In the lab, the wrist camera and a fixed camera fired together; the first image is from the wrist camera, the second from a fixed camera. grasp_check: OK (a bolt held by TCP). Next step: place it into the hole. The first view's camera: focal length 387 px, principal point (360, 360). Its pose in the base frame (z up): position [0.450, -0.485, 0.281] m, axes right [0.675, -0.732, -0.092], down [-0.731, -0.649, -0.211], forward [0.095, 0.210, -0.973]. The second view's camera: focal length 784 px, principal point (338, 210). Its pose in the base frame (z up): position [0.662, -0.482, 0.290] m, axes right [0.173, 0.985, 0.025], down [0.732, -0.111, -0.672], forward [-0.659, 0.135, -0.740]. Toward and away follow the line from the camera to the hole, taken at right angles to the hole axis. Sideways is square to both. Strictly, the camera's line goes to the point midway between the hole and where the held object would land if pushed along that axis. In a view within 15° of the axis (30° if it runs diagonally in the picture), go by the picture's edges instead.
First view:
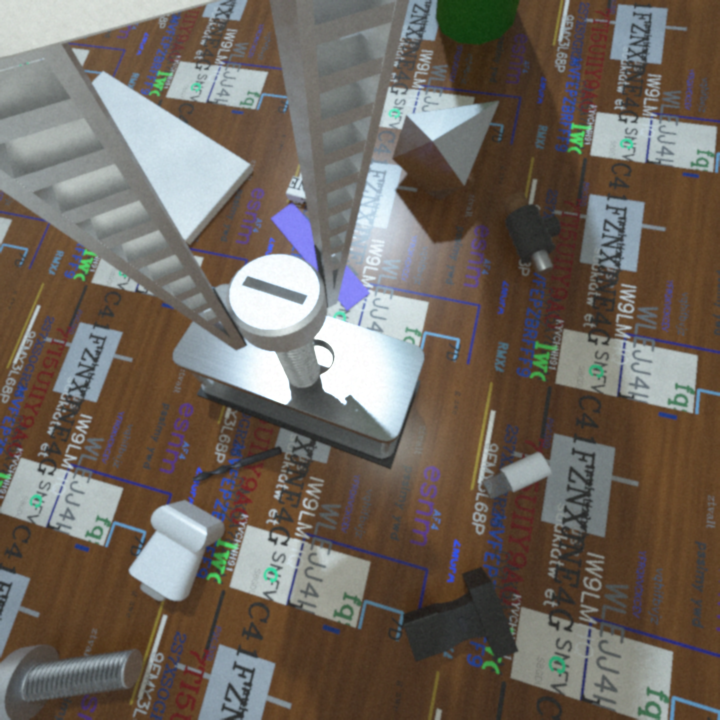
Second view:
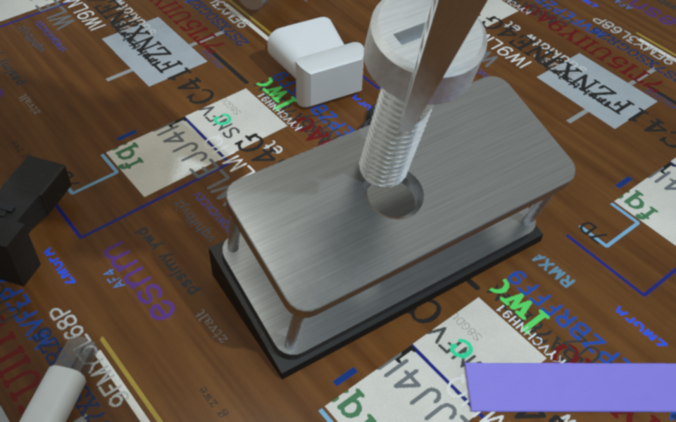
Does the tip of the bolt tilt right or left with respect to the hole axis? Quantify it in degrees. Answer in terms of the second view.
Right, 1.2°
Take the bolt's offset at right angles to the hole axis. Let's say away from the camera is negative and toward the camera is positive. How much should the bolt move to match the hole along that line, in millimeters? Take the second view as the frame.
+8.5 mm
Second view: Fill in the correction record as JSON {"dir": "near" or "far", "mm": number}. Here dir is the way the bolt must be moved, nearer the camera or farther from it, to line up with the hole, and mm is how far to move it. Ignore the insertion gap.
{"dir": "near", "mm": 8.5}
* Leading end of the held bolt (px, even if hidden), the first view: (303, 372)
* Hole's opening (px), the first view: (314, 357)
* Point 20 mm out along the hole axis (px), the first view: (310, 340)
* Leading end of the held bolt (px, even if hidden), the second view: (382, 168)
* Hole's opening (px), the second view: (393, 192)
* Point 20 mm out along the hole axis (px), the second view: (405, 164)
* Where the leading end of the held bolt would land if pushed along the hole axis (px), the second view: (382, 169)
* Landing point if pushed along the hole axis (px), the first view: (303, 372)
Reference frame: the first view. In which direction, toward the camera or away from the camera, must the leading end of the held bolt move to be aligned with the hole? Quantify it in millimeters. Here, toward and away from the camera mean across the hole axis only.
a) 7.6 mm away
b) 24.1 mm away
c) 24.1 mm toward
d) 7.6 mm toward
a
